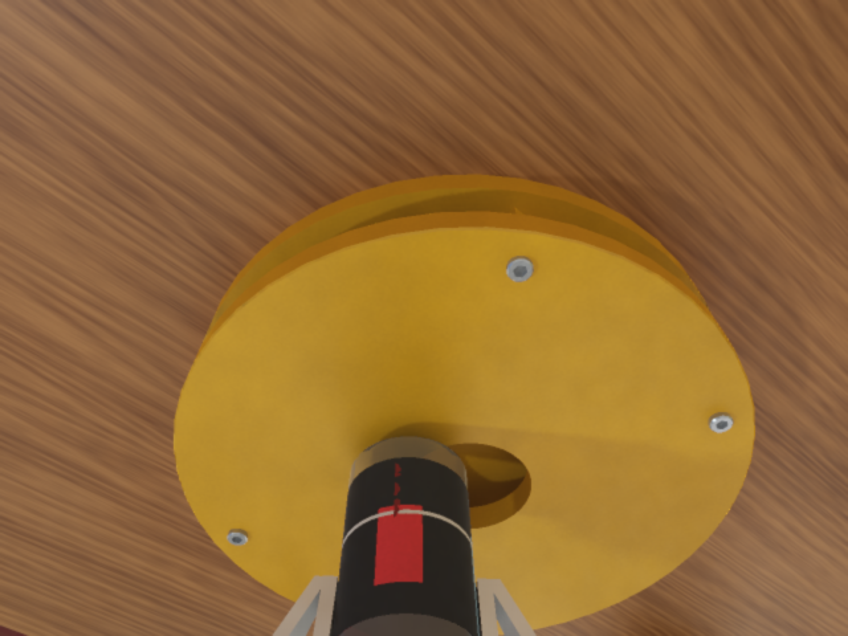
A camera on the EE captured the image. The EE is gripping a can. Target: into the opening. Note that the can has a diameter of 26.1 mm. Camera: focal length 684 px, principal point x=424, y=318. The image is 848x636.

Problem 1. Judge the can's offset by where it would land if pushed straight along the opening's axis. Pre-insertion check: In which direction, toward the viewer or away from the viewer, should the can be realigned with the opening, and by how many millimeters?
Away from the viewer, 9.4 mm

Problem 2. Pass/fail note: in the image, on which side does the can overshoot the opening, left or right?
Left

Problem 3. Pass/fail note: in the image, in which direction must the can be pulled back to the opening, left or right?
Right
